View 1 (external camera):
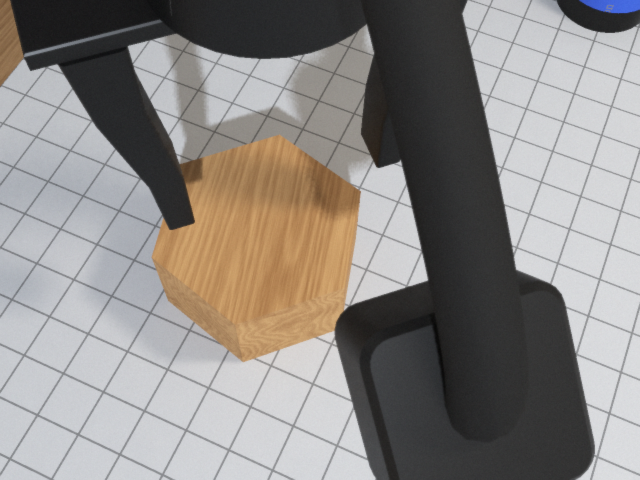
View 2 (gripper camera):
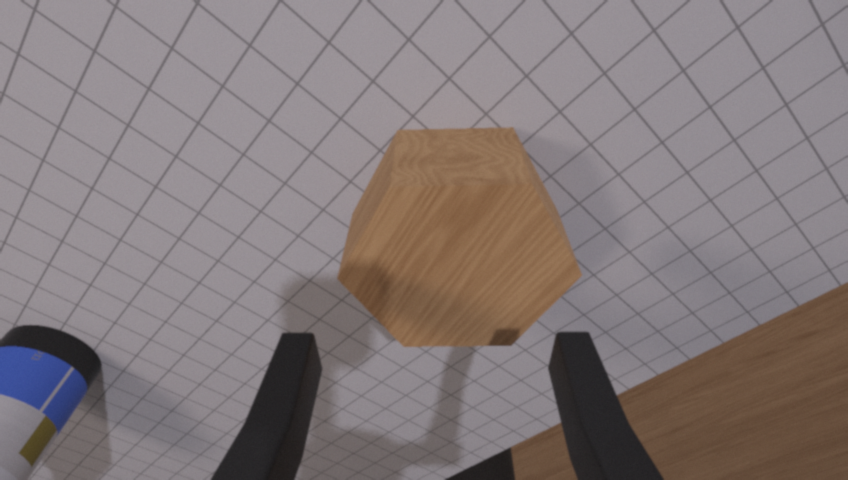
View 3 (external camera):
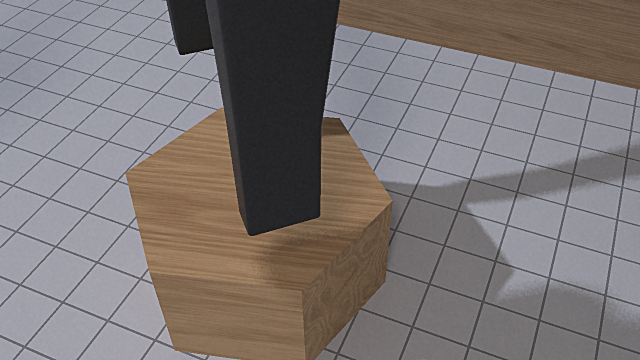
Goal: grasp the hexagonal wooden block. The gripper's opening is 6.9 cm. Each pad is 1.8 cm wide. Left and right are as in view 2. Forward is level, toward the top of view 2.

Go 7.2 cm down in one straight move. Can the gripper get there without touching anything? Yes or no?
No
